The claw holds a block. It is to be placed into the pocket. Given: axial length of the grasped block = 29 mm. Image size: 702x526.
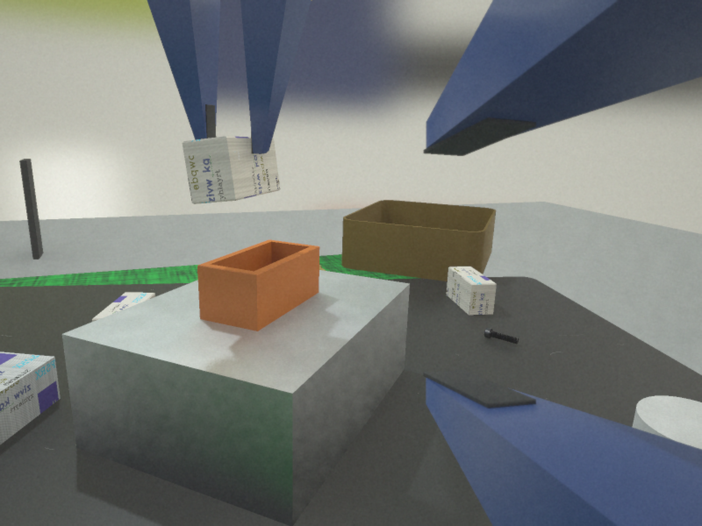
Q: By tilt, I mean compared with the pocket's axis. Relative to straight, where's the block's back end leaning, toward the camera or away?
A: It's leaning away from the camera.

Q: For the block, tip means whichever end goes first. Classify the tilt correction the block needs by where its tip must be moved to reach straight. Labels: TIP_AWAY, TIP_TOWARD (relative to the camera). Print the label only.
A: TIP_AWAY

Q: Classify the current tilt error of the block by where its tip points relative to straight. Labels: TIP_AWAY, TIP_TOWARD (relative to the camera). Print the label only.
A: TIP_TOWARD

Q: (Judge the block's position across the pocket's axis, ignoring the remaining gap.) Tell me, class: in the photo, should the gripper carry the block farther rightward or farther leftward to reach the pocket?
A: It should carry it farther rightward.

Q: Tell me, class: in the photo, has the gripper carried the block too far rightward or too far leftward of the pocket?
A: It has carried it too far leftward.

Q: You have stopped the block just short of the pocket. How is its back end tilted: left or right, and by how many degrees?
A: Left, 7°
